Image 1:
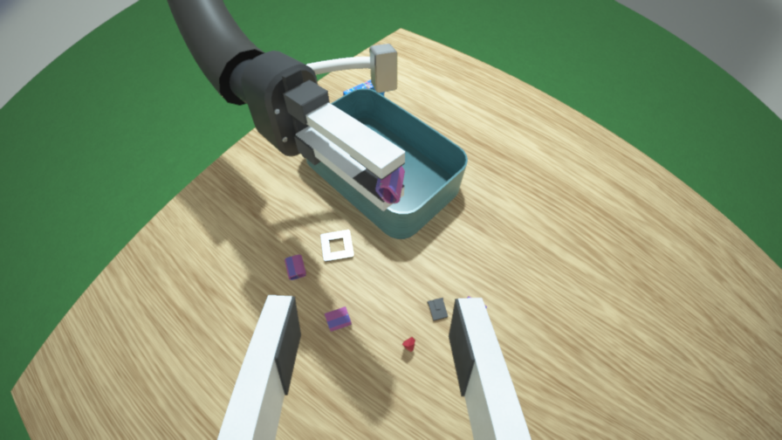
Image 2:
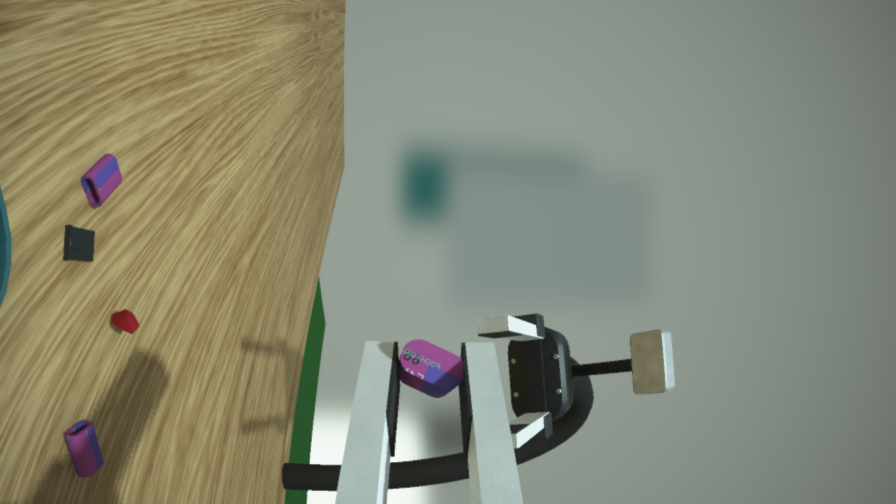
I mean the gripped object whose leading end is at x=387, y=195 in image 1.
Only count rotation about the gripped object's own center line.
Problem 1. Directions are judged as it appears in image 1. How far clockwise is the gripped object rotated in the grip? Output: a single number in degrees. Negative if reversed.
-24.0

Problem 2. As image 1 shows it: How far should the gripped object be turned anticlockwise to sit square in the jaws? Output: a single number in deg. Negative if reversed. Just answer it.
-24.0

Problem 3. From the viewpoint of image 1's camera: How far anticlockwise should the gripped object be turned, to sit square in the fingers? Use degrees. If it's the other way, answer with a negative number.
-24.0

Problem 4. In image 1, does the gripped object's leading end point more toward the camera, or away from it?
toward

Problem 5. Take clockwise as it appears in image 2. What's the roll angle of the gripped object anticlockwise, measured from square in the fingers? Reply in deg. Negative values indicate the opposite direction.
-24.0
